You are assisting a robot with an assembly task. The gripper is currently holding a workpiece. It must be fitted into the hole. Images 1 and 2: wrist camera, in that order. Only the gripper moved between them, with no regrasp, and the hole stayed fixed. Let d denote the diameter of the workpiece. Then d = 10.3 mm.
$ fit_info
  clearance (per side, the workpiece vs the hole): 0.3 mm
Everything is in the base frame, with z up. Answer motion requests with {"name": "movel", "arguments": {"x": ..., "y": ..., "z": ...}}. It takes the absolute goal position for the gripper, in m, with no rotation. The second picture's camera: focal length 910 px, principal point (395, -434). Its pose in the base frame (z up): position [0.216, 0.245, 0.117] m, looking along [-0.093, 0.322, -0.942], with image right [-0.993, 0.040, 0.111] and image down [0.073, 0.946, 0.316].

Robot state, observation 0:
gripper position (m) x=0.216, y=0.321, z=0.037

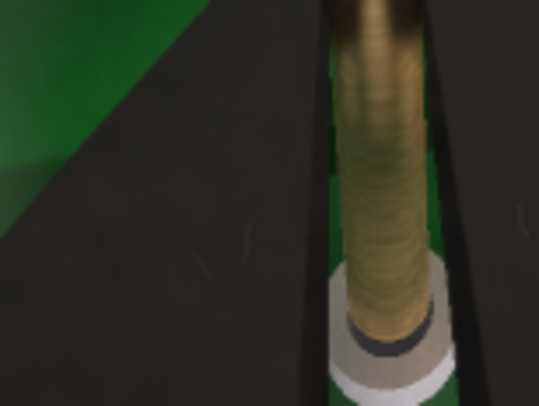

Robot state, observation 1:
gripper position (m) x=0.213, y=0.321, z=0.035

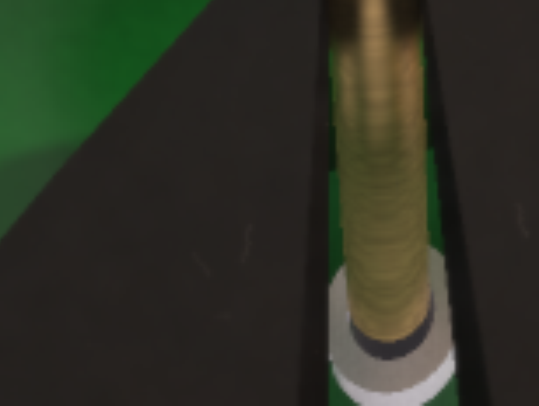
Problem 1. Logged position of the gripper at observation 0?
x=0.216, y=0.321, z=0.037
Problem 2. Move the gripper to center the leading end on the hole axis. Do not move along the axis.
{"name": "movel", "arguments": {"x": 0.213, "y": 0.321, "z": 0.035}}
